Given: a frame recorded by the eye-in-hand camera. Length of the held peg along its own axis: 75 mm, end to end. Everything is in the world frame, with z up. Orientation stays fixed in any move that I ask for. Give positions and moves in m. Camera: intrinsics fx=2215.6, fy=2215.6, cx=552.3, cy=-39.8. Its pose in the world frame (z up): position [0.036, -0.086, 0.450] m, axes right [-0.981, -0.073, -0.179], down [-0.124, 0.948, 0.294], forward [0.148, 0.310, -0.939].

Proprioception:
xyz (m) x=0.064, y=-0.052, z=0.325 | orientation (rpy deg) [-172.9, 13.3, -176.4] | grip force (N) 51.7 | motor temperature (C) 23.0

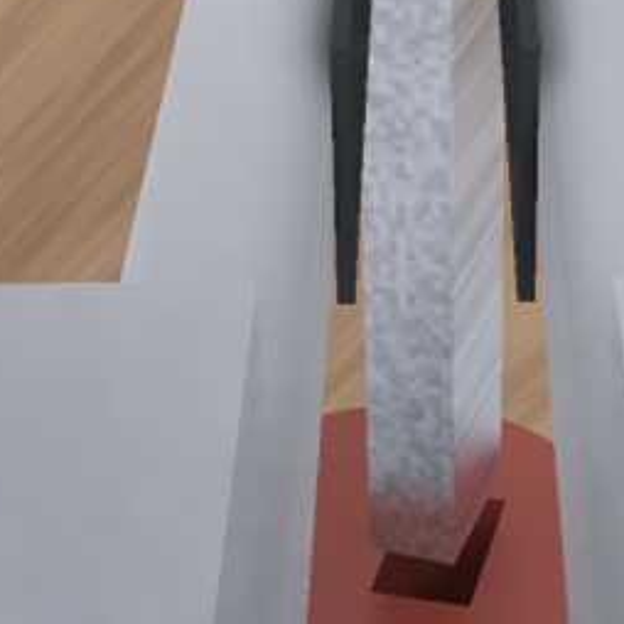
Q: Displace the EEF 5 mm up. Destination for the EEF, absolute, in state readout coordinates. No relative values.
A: x=0.064, y=-0.052, z=0.330
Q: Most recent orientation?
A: [-172.9, 13.3, -176.4]
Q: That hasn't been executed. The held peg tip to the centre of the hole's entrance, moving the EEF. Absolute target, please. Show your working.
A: Now at x=0.064, y=-0.052, z=0.325
Move by x=0.000, y=0.003, z=0.000
x: 0.064 + 0.000 = 0.064
y: -0.052 + 0.003 = -0.049
z: 0.325 + 0.000 = 0.325
=> x=0.064, y=-0.049, z=0.325
